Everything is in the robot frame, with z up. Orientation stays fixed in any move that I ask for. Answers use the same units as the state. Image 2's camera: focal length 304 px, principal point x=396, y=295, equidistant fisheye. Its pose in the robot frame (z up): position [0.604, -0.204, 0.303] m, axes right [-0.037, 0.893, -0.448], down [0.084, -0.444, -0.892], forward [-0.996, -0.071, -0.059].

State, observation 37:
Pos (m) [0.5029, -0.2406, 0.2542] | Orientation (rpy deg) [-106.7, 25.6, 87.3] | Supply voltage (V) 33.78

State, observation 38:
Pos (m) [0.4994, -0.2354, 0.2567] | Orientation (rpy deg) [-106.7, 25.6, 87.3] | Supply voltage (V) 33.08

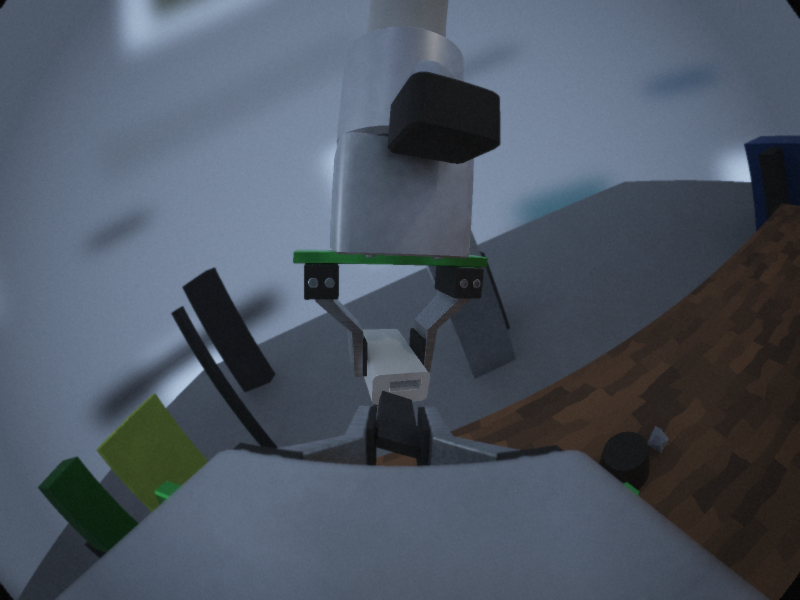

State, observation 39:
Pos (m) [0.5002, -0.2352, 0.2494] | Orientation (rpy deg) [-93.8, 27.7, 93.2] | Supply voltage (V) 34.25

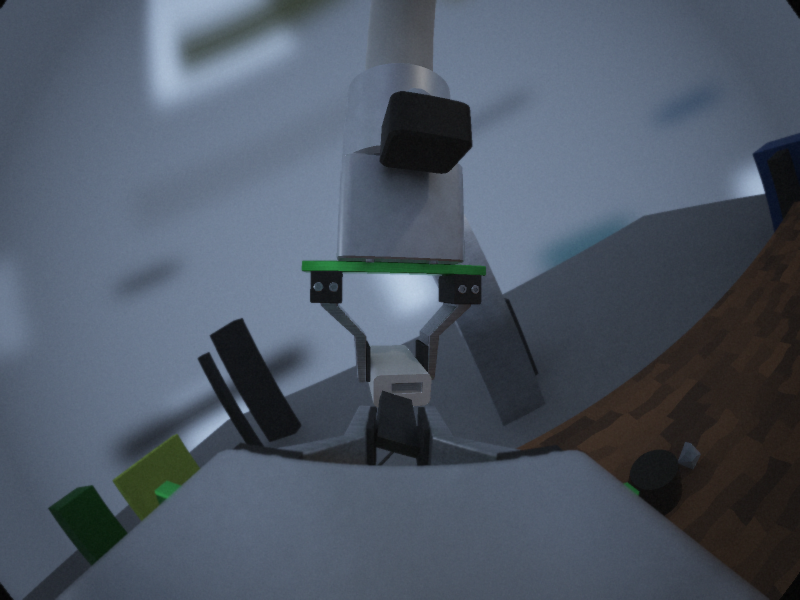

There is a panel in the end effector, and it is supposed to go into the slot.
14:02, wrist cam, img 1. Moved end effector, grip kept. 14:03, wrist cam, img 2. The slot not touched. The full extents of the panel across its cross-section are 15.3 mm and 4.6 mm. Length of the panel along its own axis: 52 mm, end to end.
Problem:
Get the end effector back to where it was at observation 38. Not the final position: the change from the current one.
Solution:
[-0.0008, -0.0002, 0.0073]
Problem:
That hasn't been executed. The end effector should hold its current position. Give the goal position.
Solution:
[0.5002, -0.2352, 0.2494]
